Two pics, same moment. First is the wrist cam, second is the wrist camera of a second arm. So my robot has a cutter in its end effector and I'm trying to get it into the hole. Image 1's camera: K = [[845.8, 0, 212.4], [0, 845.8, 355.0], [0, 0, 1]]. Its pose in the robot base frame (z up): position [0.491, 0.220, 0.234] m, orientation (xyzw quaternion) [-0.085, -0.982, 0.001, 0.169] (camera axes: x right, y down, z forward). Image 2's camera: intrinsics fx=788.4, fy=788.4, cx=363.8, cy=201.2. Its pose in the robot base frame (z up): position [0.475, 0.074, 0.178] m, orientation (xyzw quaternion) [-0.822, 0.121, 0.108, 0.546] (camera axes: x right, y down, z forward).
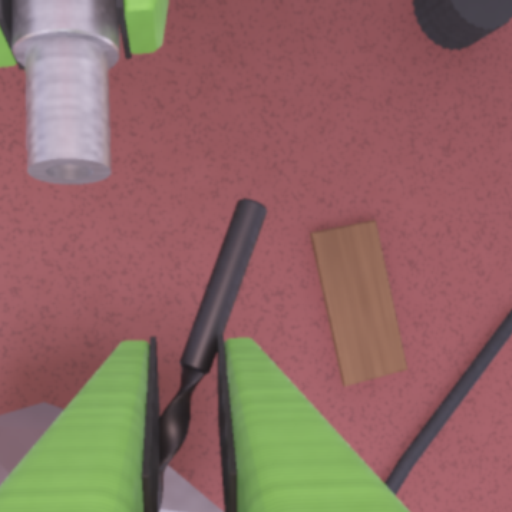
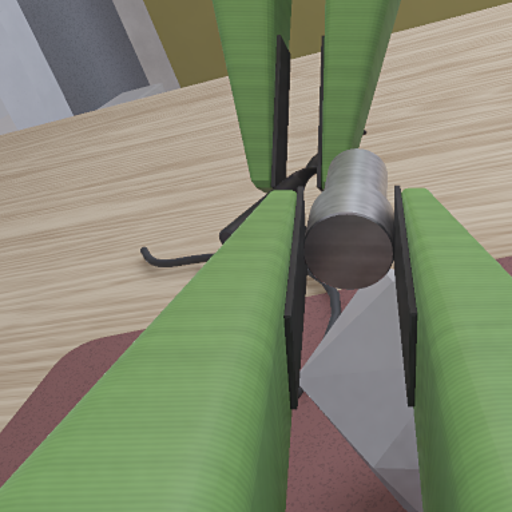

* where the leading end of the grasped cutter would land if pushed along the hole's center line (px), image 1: [253, 197]
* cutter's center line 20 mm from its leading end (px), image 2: [283, 194]
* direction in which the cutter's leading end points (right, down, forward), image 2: [-0.42, 0.43, -0.80]
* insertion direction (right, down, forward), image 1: [-0.04, -0.99, 0.10]
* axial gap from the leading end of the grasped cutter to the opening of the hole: 0.8 mm
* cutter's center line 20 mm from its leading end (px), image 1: [205, 337]
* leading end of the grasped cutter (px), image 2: [227, 240]
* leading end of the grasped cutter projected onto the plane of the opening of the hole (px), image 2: [227, 243]
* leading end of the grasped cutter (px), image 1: [253, 203]
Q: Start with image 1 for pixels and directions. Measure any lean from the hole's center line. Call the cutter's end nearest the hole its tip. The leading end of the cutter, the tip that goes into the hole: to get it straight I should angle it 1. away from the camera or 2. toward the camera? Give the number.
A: 1
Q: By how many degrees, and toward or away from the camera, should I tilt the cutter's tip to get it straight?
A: 2 degrees, away from the camera.
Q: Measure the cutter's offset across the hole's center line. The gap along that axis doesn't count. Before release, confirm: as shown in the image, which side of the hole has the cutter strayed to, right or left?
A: Right
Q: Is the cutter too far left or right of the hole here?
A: right
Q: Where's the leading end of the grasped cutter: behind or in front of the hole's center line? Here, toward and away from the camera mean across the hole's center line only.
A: behind
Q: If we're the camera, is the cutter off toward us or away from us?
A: away from us
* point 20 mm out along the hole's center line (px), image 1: [73, 333]
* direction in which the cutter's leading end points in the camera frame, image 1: [0.34, -0.94, 0.08]
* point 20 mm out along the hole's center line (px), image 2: [363, 128]
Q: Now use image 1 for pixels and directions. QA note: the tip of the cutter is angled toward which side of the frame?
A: Right
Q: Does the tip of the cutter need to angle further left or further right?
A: Further left
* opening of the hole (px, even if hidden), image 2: [357, 175]
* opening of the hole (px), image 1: [69, 172]
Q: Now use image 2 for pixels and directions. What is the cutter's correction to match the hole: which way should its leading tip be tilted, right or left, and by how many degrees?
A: Right, 21 degrees
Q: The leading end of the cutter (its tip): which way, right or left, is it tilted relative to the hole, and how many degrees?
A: Left, 21°
